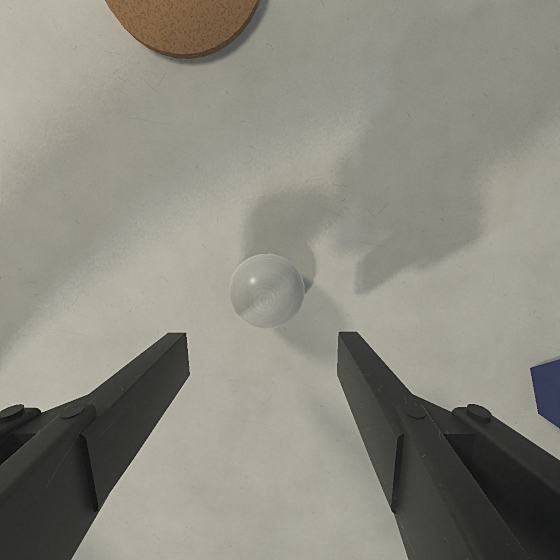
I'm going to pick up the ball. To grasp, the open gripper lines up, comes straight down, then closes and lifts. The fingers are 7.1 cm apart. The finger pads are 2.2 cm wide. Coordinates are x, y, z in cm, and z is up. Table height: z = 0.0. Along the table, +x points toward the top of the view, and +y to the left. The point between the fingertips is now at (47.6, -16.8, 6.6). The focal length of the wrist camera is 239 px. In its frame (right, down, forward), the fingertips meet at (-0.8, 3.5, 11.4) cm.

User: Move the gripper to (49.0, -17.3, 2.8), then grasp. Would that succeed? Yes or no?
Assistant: Yes

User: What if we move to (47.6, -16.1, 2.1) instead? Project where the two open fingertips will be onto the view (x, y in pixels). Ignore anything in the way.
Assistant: (203, 321) and (311, 320)

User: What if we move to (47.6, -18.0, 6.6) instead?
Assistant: (213, 354) and (363, 354)

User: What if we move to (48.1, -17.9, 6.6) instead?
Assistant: (209, 346) and (360, 345)

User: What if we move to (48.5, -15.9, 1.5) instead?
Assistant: (203, 305) and (307, 304)

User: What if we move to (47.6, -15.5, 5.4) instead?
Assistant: (172, 342) and (307, 342)

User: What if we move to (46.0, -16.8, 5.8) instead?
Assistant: (196, 376) and (332, 375)

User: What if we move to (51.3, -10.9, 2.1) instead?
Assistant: (119, 265) and (230, 264)

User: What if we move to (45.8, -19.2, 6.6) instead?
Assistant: (238, 389) and (384, 389)
